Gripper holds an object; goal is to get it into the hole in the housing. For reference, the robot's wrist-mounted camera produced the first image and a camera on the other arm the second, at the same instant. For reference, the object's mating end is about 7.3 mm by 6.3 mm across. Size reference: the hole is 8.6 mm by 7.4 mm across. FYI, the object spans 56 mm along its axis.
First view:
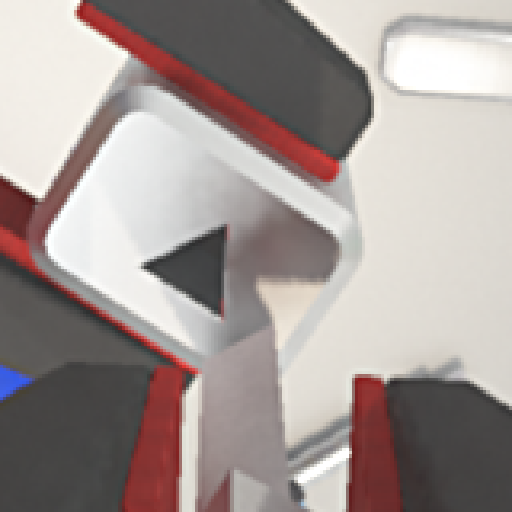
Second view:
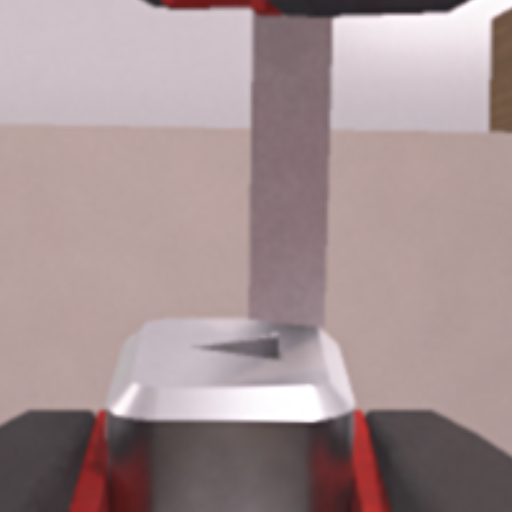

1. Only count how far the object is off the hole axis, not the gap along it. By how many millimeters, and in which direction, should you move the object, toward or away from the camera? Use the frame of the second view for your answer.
8.5 mm toward the camera

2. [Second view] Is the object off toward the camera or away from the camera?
away from the camera

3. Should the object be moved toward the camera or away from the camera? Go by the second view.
toward the camera

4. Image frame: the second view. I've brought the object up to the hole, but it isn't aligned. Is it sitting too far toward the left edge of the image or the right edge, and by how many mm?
The right edge, 4.0 mm

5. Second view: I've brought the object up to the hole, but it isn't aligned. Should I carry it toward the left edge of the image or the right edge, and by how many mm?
The left edge, 4.0 mm

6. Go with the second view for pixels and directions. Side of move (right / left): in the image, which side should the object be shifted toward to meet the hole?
Left

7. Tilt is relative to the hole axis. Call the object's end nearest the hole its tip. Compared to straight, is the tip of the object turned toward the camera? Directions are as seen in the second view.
Yes
